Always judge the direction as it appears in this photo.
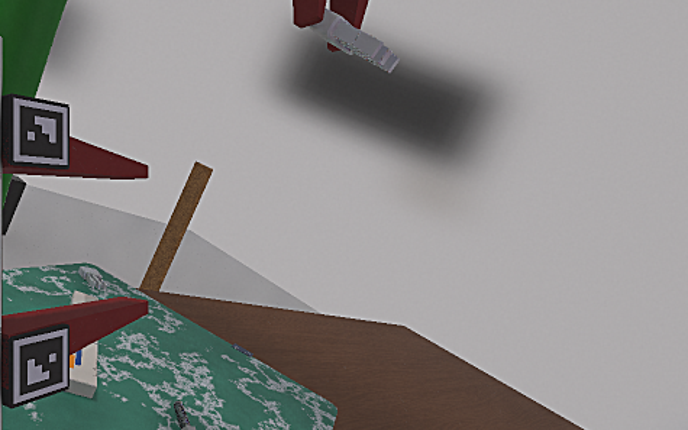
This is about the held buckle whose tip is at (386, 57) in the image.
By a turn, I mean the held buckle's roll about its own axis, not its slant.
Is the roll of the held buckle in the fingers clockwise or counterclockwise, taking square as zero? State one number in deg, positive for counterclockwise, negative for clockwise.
-1.3
